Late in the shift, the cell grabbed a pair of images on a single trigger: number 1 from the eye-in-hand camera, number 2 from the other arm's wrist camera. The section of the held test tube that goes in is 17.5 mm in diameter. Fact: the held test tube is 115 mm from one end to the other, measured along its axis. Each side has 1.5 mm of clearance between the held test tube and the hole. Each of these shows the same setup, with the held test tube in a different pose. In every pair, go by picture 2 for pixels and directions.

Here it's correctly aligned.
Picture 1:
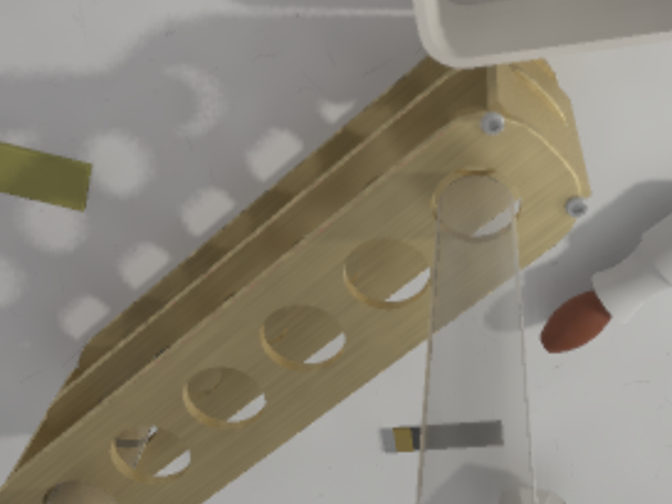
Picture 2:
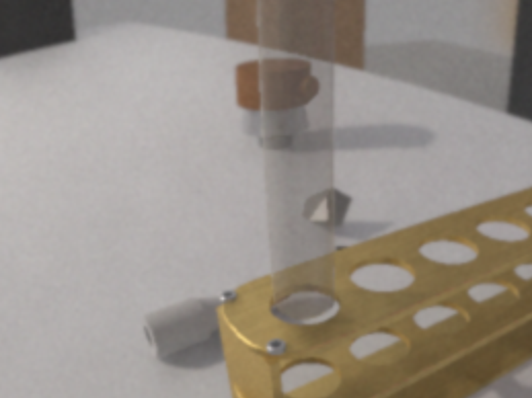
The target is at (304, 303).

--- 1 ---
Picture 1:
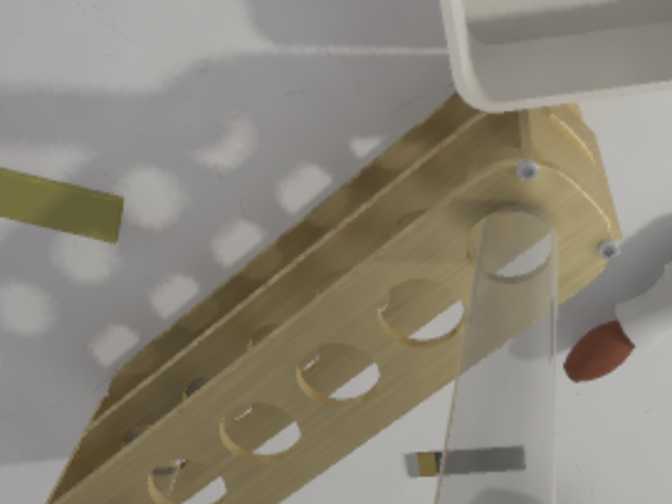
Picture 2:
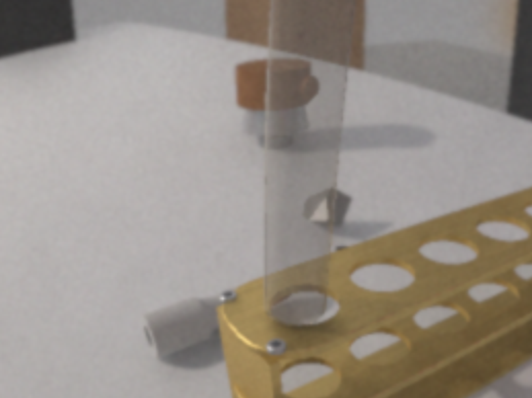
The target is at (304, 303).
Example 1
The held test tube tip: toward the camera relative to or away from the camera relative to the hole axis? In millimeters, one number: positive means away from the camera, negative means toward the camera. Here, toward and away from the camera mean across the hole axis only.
-3.5
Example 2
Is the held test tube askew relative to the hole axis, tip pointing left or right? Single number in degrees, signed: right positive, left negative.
-4

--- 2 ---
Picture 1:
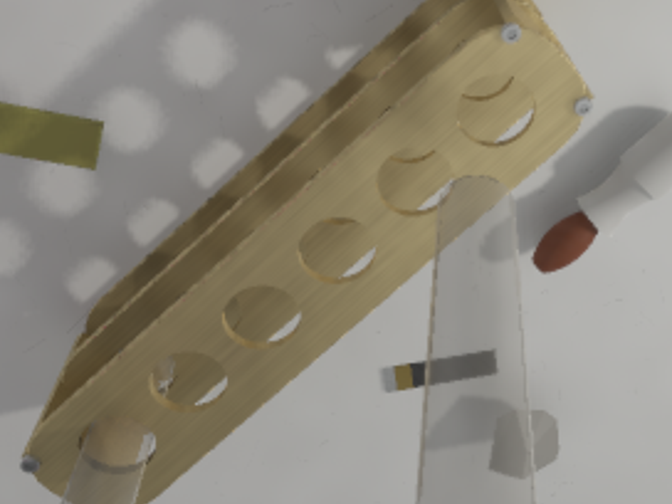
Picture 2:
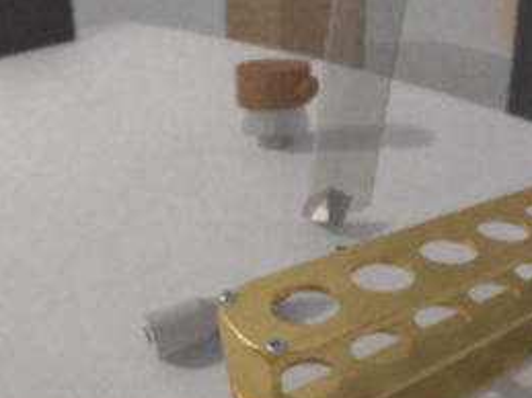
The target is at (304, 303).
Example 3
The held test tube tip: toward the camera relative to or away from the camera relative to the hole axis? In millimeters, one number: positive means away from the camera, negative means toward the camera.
8.0
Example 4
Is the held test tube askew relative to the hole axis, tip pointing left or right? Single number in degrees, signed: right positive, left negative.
-8

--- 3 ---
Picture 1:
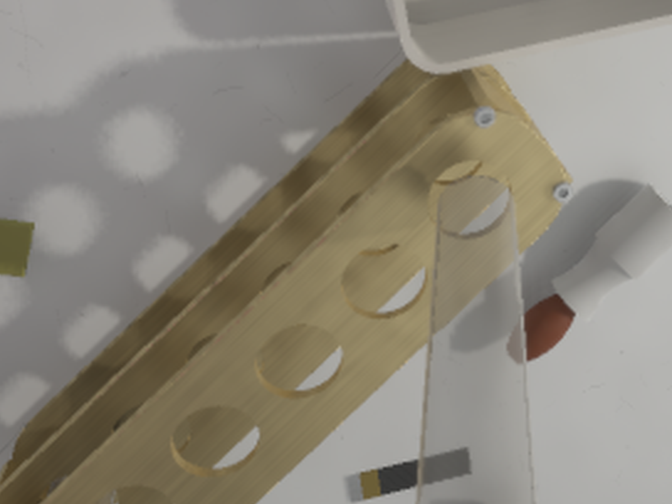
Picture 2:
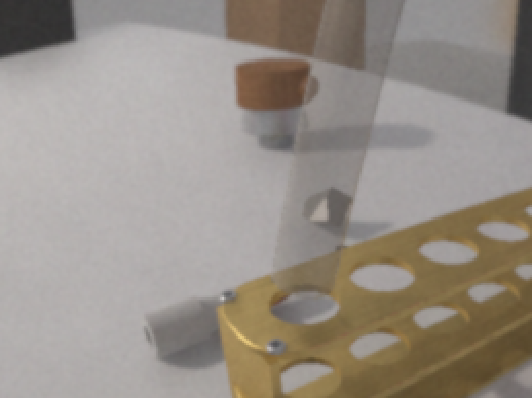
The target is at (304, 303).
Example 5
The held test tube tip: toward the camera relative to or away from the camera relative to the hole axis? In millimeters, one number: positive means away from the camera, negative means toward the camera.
-3.4
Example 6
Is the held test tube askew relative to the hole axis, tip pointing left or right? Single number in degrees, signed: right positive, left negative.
-12

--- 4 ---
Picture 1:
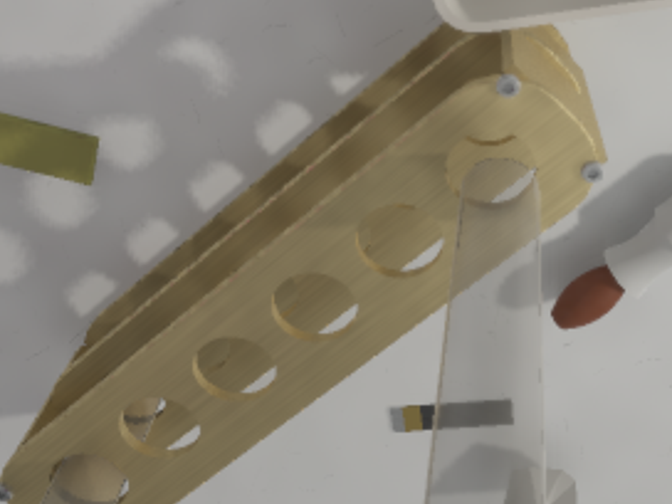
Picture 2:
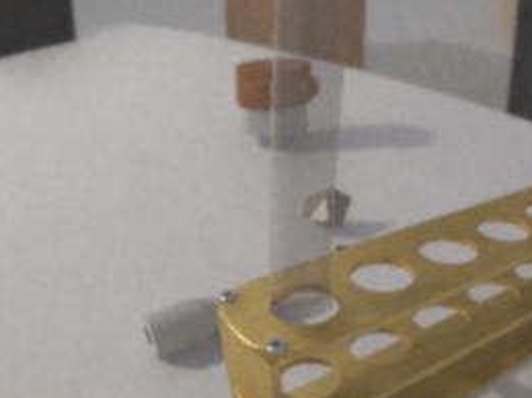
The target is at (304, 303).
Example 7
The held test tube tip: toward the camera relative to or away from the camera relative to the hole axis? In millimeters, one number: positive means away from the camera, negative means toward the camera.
4.1
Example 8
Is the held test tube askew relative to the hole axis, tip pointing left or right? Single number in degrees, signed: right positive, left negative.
-4

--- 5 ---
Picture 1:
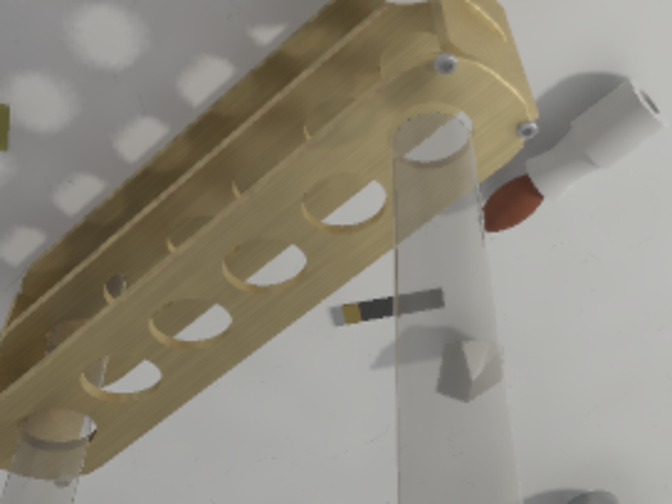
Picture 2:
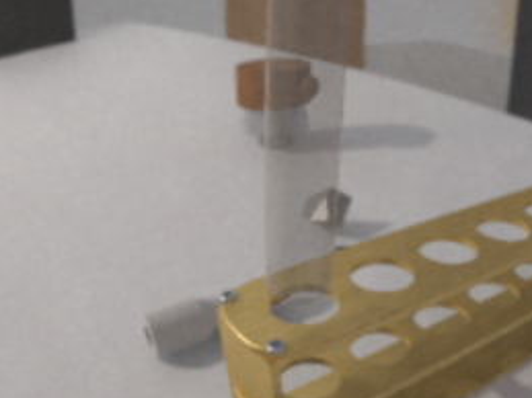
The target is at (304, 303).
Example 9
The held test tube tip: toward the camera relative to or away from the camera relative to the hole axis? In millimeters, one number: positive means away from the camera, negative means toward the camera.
-8.9
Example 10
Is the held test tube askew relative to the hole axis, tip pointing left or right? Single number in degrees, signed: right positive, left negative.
-3
